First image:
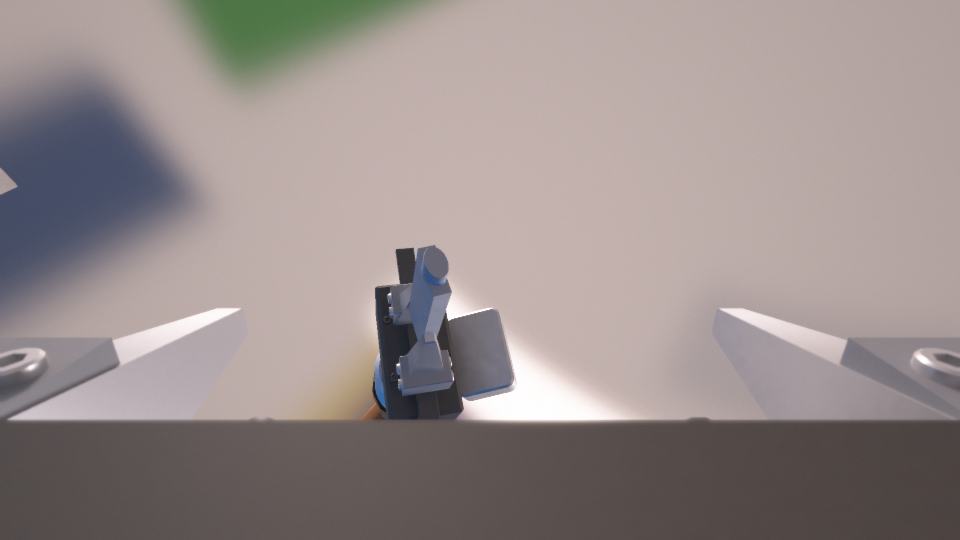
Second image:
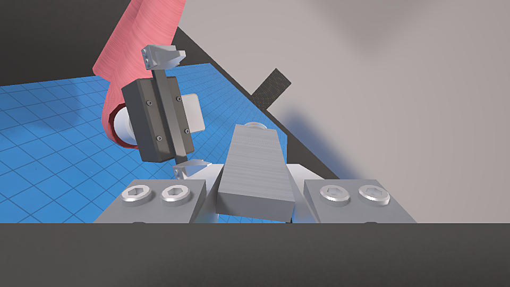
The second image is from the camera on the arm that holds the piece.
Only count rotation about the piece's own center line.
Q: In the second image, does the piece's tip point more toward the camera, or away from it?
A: Away

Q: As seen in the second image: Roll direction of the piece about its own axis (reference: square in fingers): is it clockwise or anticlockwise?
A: Clockwise

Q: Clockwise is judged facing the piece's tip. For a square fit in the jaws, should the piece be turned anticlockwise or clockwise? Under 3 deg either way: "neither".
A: Clockwise

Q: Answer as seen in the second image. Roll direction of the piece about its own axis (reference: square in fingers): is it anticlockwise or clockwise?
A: Clockwise

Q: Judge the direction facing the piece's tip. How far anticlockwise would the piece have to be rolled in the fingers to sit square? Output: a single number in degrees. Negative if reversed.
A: -8
